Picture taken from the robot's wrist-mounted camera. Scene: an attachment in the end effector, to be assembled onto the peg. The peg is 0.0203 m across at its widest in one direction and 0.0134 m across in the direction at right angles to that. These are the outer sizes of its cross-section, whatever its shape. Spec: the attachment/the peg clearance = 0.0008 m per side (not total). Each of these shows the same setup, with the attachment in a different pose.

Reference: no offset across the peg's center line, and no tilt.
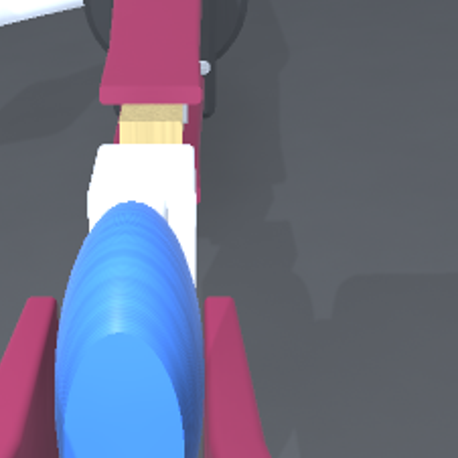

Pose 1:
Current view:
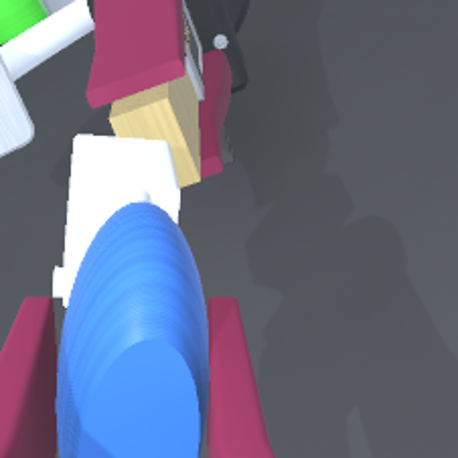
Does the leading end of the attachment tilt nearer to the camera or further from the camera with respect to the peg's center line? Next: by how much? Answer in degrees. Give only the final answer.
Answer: 1 degree nearer
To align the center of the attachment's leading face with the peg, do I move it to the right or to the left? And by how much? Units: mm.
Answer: 6.7 mm right
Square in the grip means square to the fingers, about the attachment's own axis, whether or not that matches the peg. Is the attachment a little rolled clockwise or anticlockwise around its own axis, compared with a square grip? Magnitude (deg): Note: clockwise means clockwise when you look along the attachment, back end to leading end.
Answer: 7 degrees clockwise
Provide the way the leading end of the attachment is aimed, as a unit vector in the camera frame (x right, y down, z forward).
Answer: [-0.10, -0.40, 0.91]

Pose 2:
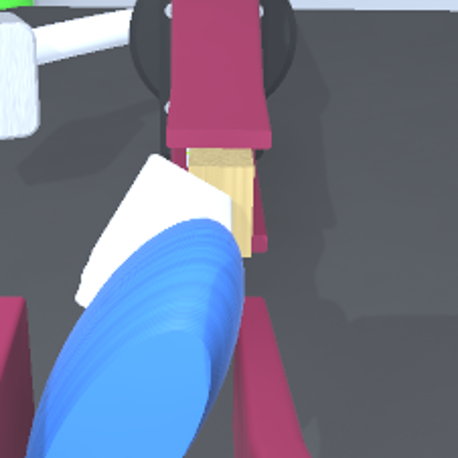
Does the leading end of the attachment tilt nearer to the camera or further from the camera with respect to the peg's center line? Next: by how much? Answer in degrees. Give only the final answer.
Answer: 3 degrees further
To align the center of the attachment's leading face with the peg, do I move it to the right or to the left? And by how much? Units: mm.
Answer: 11.9 mm right
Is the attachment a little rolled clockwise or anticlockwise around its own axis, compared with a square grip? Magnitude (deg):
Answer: 31 degrees clockwise
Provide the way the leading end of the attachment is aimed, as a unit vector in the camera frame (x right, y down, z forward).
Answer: [0.04, -0.30, 0.95]

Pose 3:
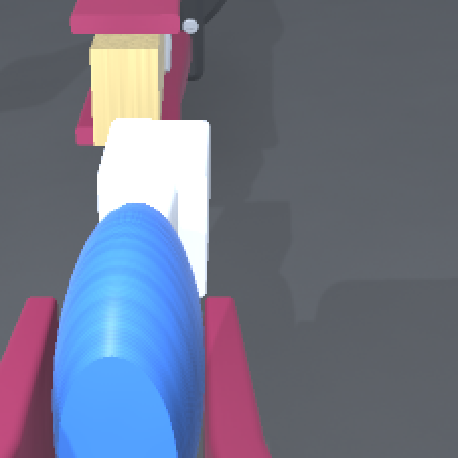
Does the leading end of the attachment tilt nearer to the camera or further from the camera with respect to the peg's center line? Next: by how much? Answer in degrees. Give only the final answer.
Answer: 7 degrees nearer
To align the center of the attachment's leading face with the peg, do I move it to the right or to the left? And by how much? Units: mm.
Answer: 9.1 mm left
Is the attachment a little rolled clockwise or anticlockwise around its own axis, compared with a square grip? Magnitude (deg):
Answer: 0 degrees
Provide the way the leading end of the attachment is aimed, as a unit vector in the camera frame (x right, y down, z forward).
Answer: [0.05, -0.47, 0.88]

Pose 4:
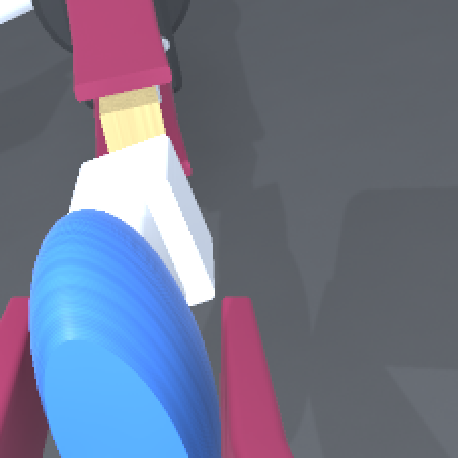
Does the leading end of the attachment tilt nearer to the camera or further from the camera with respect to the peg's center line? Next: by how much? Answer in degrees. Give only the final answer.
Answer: 2 degrees further
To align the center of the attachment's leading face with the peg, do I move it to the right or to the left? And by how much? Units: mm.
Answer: 0.0 mm
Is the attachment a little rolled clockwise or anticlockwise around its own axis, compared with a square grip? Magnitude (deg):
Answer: 21 degrees anticlockwise
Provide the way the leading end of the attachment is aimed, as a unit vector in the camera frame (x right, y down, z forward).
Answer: [0.00, -0.38, 0.93]
